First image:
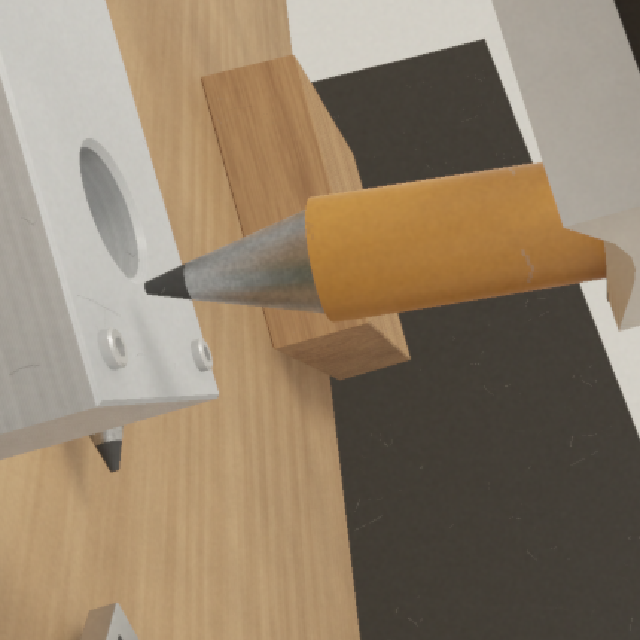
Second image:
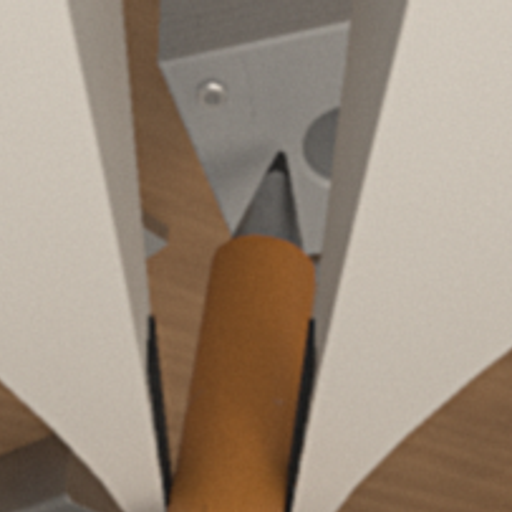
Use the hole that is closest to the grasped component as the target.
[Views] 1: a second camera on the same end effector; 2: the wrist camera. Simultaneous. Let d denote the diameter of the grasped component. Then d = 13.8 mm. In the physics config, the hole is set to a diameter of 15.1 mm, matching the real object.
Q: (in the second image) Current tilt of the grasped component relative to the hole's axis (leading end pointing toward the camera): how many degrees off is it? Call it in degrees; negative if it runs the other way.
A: -1

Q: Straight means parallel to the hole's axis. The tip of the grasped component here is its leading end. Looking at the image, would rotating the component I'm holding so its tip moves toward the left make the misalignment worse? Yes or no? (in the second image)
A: No

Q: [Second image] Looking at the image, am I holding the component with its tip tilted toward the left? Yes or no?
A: No

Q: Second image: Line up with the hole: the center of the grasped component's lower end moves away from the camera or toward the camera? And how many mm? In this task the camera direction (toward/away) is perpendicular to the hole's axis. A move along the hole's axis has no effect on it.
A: 2.1 mm away

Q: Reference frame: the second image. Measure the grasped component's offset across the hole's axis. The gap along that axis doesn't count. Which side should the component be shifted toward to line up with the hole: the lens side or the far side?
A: the far side
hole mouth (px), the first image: (115, 211)
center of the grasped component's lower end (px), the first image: (146, 288)
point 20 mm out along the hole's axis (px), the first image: (293, 165)
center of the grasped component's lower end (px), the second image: (281, 154)
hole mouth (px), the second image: (356, 150)
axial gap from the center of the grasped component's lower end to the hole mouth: 2.0 mm
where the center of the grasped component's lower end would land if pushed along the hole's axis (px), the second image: (281, 142)
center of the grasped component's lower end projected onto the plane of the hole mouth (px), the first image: (127, 293)
